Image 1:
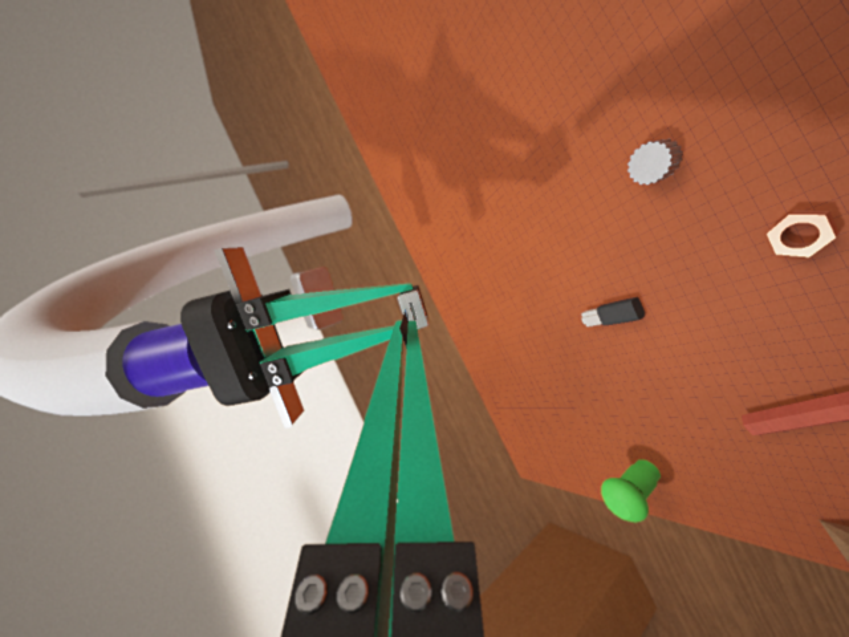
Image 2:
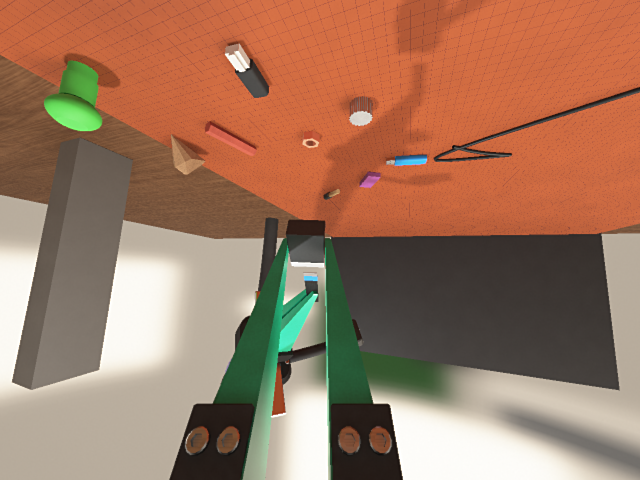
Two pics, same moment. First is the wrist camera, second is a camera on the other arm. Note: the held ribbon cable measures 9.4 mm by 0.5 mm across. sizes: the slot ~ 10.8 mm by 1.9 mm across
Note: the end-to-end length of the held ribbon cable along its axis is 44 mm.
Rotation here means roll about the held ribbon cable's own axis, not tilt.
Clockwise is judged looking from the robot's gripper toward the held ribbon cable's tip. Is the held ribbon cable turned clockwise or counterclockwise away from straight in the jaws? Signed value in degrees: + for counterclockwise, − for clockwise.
16
